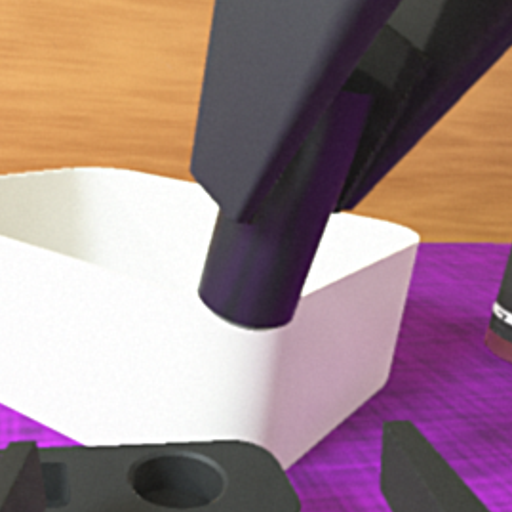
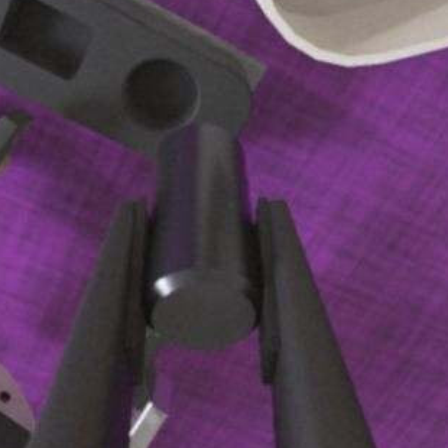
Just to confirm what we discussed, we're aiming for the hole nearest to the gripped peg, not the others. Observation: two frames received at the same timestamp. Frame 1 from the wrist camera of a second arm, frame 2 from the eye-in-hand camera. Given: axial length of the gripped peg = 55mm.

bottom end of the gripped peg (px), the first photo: (243, 307)
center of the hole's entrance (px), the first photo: (177, 477)
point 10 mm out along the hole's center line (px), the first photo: (180, 444)
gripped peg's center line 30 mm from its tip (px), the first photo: (281, 187)
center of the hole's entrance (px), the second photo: (161, 96)
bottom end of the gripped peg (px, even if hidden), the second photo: (200, 157)
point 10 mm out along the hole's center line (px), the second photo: (158, 105)
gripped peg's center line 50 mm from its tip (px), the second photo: (203, 300)
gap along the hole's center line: 46.0 mm
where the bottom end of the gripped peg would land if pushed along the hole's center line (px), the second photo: (200, 107)
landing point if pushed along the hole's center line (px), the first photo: (225, 468)

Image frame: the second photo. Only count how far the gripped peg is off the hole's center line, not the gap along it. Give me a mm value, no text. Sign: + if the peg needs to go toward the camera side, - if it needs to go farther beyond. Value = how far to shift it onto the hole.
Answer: 2.0

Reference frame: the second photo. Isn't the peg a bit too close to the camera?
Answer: No

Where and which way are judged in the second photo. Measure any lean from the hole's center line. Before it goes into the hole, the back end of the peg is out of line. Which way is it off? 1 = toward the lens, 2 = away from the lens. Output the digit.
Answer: 2

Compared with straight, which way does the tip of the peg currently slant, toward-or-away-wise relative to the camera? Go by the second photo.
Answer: Toward the camera

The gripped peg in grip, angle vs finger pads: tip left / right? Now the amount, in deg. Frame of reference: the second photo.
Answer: left, 1°

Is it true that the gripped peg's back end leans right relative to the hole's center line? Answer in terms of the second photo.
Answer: yes

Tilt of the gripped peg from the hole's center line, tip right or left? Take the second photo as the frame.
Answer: left

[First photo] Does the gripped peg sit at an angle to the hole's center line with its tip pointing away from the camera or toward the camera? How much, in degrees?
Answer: away, 9°
